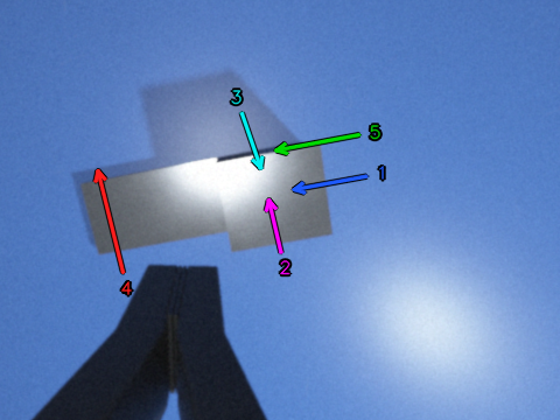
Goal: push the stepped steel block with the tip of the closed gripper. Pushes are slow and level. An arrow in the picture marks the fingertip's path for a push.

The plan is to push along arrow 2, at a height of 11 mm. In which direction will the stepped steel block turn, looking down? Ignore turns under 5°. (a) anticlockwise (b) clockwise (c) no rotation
a

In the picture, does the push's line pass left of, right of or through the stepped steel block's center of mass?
Right of it

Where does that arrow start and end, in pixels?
From (280, 252) to (268, 200)
